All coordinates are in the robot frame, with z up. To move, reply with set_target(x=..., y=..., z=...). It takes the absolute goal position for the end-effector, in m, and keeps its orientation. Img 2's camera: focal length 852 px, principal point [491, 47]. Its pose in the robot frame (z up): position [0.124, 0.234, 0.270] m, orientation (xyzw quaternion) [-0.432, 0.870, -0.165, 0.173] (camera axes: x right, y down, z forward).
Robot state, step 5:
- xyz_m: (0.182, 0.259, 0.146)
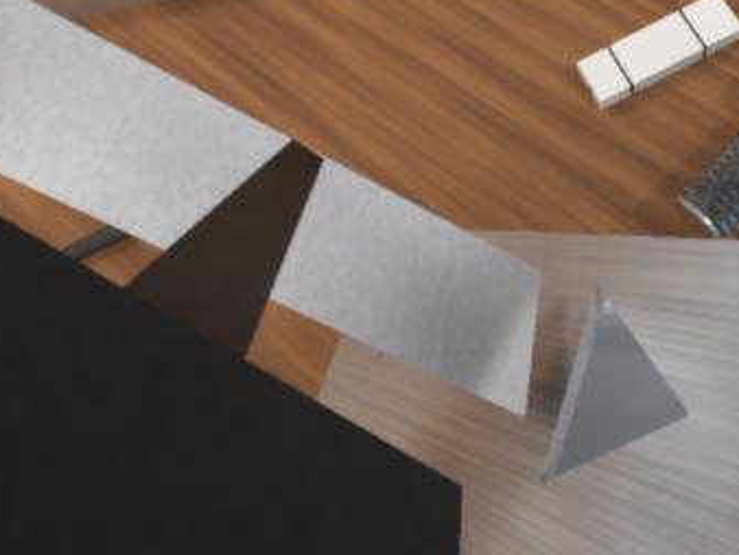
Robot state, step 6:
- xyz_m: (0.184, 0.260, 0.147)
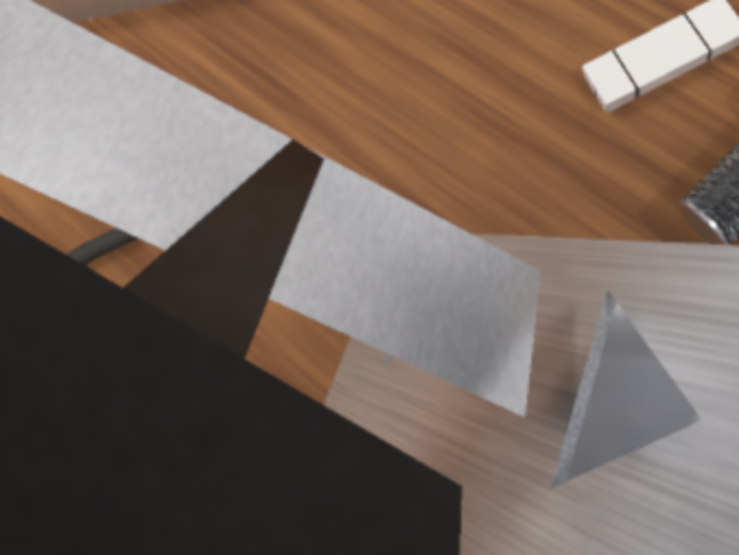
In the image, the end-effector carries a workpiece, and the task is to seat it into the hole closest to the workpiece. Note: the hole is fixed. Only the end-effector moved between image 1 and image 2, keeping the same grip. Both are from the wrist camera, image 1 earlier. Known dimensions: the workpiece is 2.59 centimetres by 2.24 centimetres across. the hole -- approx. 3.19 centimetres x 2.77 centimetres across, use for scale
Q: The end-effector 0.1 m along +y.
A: set_target(x=0.184, y=0.360, z=0.147)
